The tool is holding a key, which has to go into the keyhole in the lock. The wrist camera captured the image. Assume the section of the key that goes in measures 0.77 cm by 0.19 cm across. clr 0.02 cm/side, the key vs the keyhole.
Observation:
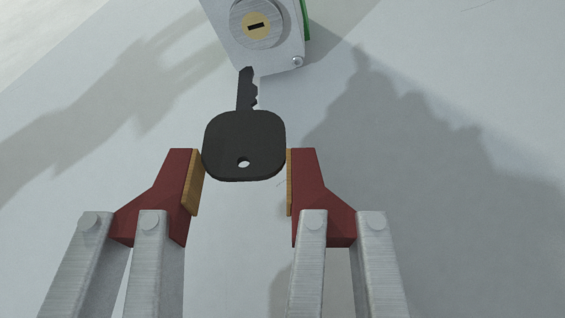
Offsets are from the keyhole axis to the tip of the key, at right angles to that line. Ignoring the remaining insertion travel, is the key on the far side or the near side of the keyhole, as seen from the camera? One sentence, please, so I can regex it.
It is on the near side.
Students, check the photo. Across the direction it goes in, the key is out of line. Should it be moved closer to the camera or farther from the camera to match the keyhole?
Farther
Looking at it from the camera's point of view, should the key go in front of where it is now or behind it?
behind
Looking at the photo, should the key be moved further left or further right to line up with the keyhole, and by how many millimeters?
Further right, 0.8 mm
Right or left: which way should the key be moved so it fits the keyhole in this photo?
right
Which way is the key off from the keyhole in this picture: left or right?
left
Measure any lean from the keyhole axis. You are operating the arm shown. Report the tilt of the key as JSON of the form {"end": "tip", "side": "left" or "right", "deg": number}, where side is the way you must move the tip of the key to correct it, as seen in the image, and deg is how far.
{"end": "tip", "side": "right", "deg": 2}
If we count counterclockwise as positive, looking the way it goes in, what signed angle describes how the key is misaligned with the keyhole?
-15°
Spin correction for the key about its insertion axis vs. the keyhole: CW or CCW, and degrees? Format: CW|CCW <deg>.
CCW 15
